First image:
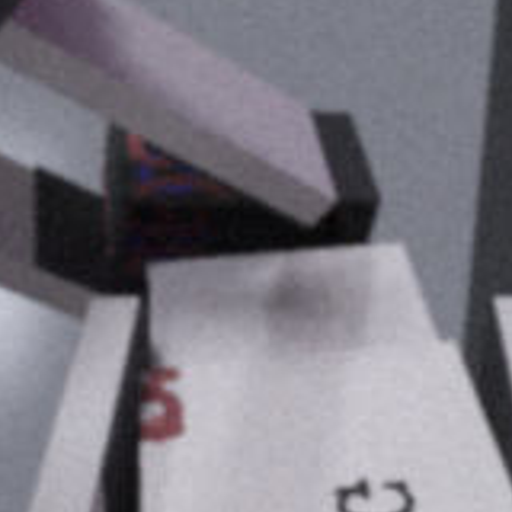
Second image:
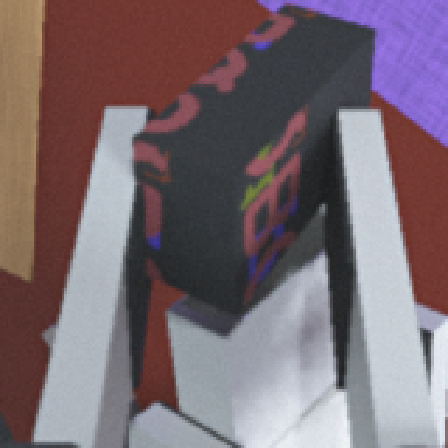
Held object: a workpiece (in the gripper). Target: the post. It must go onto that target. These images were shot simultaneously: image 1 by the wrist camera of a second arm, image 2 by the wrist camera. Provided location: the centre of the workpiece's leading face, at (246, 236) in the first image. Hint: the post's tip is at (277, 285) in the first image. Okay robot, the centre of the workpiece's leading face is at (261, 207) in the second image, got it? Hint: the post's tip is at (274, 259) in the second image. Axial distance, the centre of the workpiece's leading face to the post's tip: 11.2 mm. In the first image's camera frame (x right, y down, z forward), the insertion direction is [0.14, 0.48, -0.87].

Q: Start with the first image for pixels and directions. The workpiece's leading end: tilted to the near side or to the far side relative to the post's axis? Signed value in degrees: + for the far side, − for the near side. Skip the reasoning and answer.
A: 11
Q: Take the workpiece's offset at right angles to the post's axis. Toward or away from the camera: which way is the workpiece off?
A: Toward the camera
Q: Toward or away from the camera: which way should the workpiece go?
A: Away from the camera
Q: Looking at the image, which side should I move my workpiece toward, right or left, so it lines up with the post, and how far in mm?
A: Right, 3.1 mm
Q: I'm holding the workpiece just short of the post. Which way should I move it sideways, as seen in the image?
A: Right.
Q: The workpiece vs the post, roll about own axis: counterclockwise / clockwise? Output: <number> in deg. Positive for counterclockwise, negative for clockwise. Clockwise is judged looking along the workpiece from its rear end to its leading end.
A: 9
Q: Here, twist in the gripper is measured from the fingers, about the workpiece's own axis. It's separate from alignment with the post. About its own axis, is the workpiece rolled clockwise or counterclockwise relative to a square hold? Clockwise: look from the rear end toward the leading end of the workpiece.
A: clockwise
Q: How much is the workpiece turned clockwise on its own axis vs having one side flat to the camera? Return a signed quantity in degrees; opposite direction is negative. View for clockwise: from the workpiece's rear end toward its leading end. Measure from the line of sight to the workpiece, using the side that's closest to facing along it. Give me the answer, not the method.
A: -18
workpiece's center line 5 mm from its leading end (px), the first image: (242, 214)
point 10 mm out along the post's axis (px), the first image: (270, 247)
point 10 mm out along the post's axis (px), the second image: (268, 201)
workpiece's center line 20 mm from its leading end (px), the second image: (264, 92)
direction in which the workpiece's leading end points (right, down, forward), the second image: [-0.01, 0.88, 0.47]
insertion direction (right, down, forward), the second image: [0.09, 0.94, 0.33]
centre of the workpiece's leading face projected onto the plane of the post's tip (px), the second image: (268, 273)
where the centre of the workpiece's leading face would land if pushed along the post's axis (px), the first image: (254, 279)
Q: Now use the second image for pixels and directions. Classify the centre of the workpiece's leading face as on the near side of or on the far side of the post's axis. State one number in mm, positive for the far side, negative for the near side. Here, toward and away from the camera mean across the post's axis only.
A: -3.5
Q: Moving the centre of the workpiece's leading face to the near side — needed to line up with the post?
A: no
